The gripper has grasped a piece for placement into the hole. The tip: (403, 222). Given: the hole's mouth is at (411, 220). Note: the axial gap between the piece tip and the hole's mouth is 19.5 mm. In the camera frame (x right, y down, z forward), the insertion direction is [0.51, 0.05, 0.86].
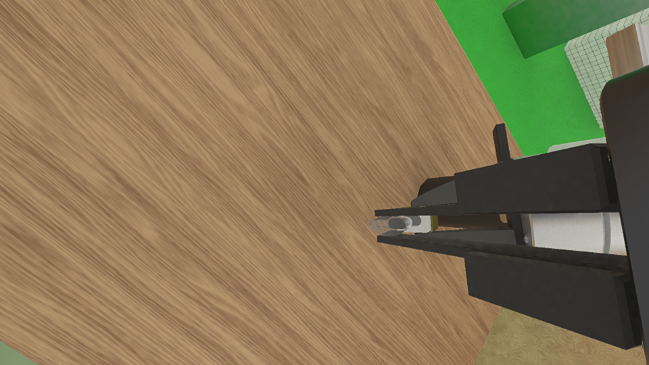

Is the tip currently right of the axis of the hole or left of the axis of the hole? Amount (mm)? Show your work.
Tip at (403, 222), hole at (411, 220)
Gap along the axis ≈ 19.5 mm
Pushed straight in, it lands at (410, 220)
Its miss has a component of 0.9 px left
Scale that way ≈ 1.34 px/mm
Offset = 0.9 / 1.34 = 0.7 mm
Answer: 0.7 mm left

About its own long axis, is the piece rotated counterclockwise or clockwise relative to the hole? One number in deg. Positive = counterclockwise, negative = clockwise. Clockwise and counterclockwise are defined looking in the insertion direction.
0

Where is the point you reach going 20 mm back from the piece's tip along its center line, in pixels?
(395, 224)

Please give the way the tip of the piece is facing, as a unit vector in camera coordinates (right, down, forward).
[0.51, 0.05, 0.86]

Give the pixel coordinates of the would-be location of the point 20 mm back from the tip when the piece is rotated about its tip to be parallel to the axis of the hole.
(395, 224)

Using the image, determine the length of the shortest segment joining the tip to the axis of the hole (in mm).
0.8
